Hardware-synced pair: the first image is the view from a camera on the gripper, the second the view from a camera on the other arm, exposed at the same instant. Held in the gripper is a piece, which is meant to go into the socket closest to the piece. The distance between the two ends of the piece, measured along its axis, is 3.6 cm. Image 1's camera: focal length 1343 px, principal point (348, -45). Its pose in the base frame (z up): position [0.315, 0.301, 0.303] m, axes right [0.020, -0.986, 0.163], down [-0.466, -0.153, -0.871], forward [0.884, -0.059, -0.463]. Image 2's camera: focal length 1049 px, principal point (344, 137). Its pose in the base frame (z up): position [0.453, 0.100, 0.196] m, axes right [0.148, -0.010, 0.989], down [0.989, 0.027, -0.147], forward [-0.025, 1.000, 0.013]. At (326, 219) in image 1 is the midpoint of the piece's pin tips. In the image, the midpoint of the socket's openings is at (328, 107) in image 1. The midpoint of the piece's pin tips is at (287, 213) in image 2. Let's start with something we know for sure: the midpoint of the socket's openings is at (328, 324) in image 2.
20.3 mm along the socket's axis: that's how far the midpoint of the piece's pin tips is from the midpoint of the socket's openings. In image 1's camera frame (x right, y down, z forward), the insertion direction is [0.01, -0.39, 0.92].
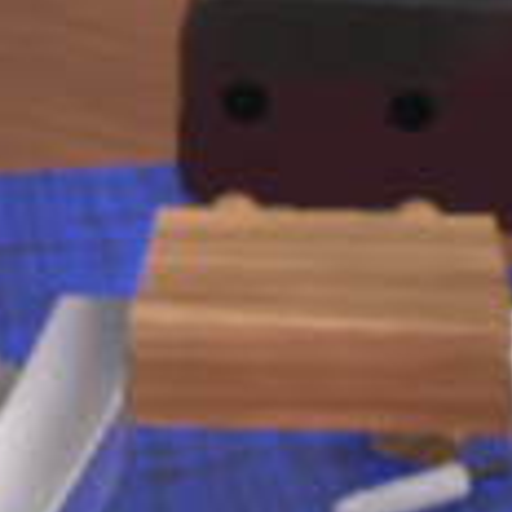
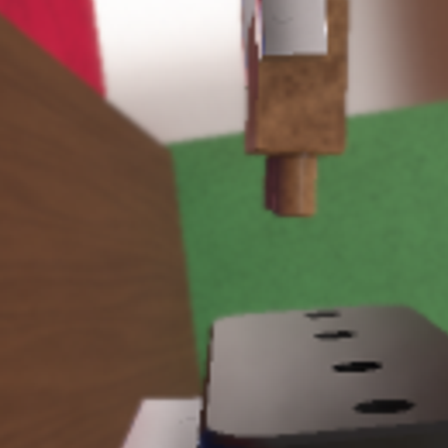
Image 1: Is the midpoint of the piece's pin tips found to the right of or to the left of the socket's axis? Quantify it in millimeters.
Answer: 0 mm
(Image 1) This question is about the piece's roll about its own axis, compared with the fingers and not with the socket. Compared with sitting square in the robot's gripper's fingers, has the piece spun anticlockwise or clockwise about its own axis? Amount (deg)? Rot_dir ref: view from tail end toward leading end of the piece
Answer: 0°
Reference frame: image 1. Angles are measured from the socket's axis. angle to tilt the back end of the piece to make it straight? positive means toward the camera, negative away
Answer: -5°
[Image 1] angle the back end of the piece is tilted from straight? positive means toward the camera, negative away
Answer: +5°
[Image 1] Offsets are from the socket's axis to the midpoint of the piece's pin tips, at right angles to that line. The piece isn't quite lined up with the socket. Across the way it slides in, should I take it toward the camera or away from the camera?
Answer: toward
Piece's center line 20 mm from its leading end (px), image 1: (323, 299)
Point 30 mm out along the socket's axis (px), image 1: (323, 221)
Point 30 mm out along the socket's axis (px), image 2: (318, 157)
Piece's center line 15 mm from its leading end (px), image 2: (290, 129)
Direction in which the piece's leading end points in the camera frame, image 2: [-0.03, 1.00, -0.04]
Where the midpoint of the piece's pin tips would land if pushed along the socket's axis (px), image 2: (294, 327)
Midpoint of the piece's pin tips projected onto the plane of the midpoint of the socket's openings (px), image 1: (328, 143)
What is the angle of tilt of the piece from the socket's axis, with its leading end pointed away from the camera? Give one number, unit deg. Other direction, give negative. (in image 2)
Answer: 0
